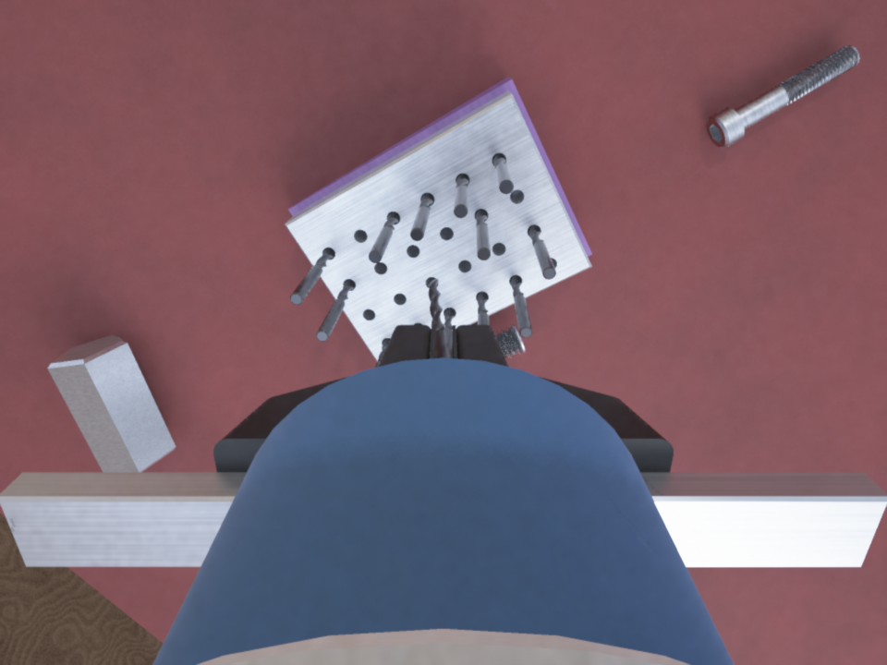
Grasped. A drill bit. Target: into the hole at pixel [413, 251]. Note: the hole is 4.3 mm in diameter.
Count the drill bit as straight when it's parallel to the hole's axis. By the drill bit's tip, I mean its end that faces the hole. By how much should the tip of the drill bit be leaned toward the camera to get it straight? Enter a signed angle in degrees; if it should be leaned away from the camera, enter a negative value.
-4°

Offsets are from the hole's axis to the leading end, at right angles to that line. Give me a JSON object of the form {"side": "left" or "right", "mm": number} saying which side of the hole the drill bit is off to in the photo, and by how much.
{"side": "right", "mm": 7.9}

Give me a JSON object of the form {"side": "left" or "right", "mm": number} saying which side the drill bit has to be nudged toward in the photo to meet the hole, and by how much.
{"side": "left", "mm": 7.9}

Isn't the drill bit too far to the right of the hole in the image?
Yes

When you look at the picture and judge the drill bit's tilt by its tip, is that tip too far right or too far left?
The tip is too far left.

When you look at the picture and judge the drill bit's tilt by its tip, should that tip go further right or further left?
The tip should go further right.

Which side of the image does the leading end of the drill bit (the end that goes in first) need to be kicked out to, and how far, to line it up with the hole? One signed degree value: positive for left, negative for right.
-7°
